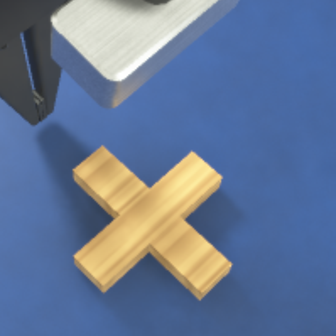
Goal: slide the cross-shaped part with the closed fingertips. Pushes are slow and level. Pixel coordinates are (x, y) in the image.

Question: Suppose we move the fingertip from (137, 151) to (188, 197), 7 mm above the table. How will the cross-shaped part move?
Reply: It slides, and turns clockwise by about 20° (seen from above).
